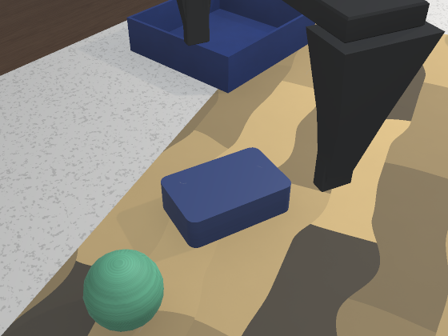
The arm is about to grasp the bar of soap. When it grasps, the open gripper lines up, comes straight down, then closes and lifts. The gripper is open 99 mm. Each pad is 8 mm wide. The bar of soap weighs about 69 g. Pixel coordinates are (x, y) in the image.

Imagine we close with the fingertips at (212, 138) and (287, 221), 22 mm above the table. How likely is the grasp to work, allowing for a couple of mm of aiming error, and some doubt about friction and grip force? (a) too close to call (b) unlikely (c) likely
a
